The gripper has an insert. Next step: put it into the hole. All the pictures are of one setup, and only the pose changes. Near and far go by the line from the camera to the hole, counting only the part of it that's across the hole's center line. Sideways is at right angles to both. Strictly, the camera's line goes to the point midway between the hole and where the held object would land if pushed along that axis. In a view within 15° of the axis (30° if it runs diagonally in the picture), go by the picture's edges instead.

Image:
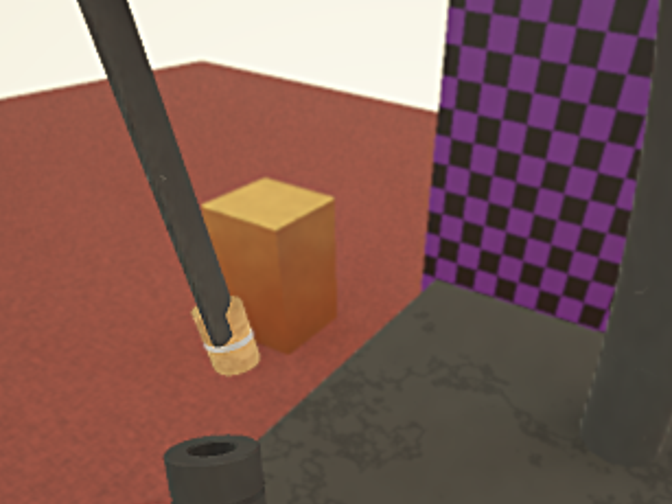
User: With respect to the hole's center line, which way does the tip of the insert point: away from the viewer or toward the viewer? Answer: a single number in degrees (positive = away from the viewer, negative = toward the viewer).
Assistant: 18
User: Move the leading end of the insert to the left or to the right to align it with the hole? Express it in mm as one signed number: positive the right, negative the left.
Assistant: -5.1
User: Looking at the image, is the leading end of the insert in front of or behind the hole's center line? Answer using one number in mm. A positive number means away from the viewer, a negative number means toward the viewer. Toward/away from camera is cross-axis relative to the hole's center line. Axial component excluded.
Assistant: -3.4
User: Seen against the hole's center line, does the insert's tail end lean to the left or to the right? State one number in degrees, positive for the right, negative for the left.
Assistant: -12

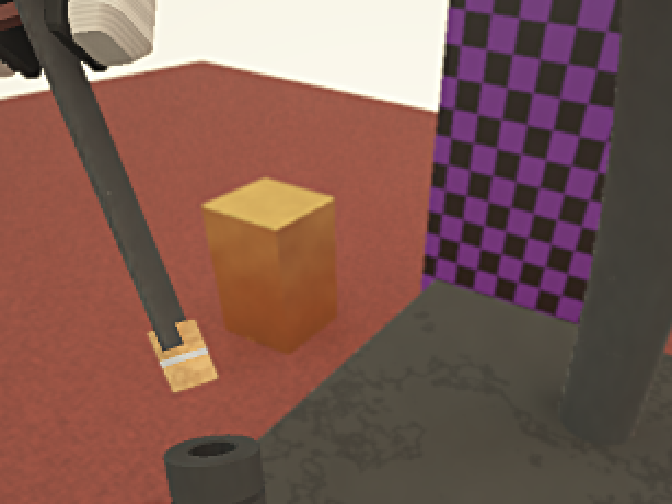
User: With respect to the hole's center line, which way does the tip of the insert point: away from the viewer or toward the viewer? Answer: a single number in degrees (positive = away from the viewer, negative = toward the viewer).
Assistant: -10
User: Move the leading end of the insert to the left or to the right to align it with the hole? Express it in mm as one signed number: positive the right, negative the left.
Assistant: 1.1
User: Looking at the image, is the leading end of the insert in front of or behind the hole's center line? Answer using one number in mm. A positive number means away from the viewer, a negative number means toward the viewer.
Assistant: -0.9
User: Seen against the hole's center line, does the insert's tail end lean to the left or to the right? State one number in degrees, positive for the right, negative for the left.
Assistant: -14

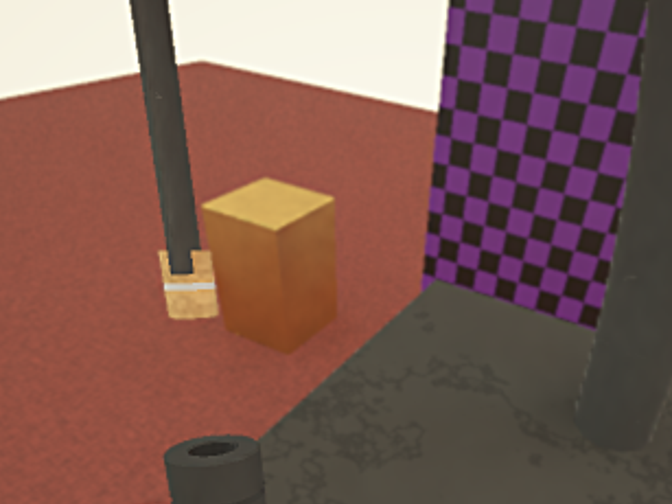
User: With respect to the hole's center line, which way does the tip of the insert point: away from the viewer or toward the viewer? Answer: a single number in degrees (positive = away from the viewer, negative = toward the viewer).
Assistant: 0
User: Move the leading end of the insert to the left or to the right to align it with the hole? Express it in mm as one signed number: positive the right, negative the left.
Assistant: 0.0
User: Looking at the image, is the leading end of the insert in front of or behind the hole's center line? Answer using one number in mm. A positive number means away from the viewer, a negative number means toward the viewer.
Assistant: 0.0
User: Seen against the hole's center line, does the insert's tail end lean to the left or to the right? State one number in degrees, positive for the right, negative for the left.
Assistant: 0
